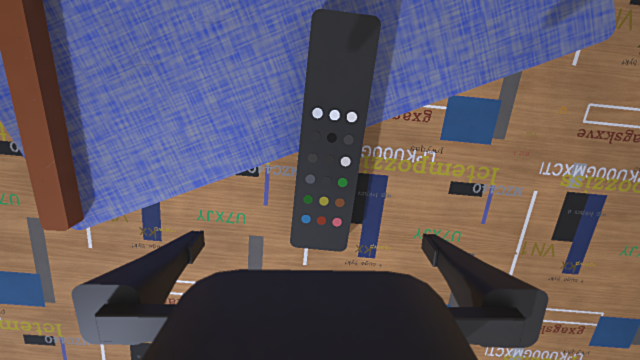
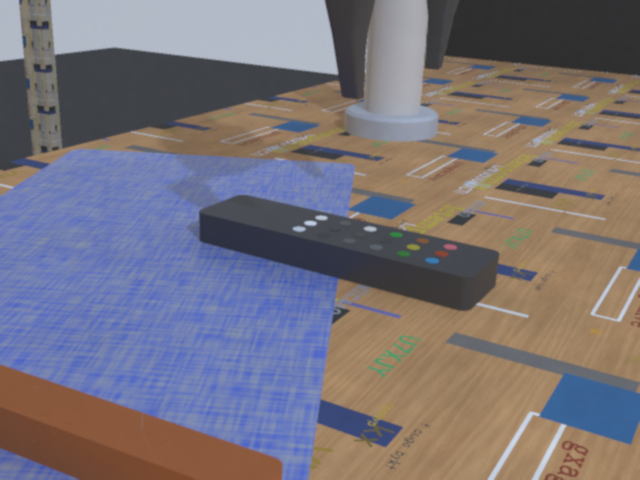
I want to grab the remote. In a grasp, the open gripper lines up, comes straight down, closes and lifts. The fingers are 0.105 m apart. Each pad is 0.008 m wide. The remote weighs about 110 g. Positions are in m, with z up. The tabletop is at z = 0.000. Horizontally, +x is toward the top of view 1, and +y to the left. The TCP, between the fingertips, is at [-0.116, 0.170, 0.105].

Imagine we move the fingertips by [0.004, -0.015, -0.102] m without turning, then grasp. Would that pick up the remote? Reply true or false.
true

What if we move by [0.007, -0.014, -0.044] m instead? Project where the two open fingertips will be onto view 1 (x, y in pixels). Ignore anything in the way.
[250, 193] and [422, 196]

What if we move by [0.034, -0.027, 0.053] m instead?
[224, 215] and [574, 220]
